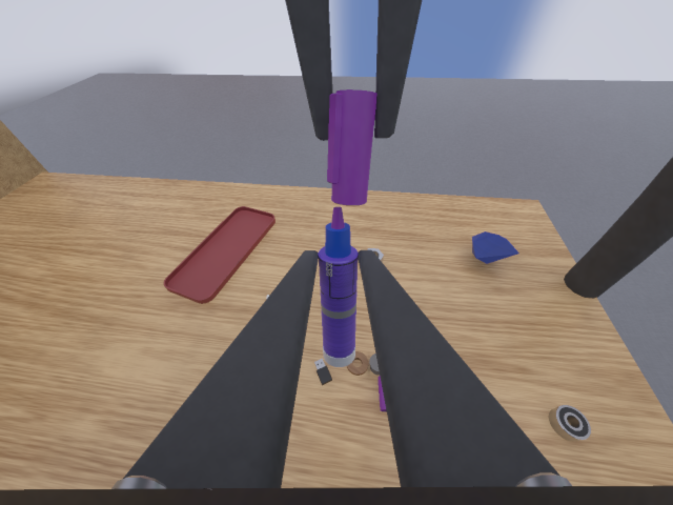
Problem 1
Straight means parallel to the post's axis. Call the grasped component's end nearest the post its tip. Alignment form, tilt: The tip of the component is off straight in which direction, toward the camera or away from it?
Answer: The tip is off straight by 5° toward the camera.
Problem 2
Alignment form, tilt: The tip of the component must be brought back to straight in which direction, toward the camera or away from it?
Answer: The tip must be brought back 5° away from the camera.
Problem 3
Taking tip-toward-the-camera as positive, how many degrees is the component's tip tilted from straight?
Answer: 5 degrees
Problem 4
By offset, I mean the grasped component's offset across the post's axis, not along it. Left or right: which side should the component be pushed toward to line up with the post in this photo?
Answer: left
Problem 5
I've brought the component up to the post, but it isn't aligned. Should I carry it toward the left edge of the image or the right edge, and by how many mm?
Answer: The left edge, 5 mm
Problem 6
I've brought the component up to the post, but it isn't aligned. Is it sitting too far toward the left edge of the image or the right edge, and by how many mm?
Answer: The right edge, 5 mm
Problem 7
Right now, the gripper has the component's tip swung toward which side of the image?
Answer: Left
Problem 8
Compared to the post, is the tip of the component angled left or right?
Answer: Left.
